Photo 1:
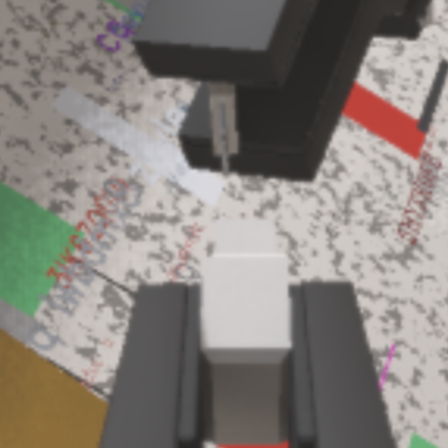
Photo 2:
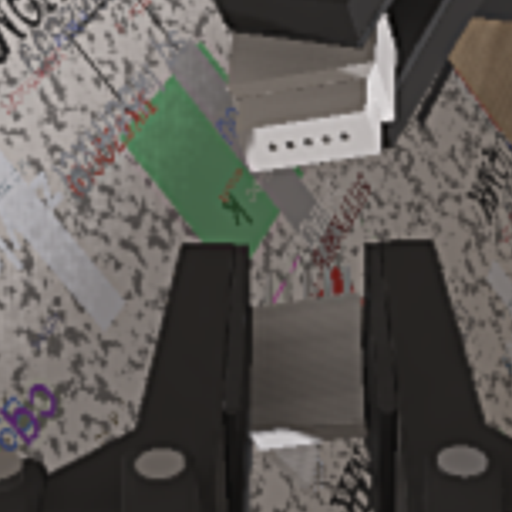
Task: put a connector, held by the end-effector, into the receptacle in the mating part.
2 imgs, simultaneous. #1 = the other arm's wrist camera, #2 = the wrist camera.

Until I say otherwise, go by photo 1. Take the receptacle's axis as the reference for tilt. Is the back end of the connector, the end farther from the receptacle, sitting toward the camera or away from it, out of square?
Toward the camera

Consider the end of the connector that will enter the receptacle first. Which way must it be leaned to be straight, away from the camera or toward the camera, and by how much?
Toward the camera, 3.6°

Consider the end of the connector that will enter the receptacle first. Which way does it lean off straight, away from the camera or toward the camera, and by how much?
Away from the camera, 3.6°

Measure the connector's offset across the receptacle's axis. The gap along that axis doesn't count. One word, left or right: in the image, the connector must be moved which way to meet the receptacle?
right

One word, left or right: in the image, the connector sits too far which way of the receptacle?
left

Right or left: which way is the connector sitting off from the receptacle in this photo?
left
